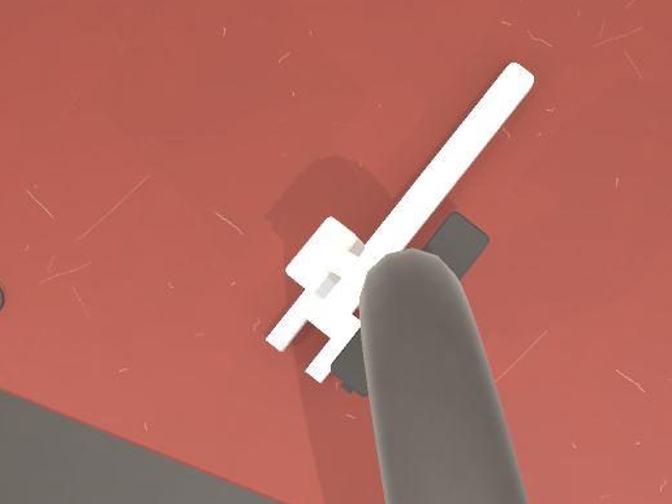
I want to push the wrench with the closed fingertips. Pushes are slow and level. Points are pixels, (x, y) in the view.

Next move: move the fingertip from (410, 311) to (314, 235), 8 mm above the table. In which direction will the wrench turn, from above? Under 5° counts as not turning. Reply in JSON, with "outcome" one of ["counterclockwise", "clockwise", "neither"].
{"outcome": "clockwise"}

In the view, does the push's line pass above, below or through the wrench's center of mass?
Below it

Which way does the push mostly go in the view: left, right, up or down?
left
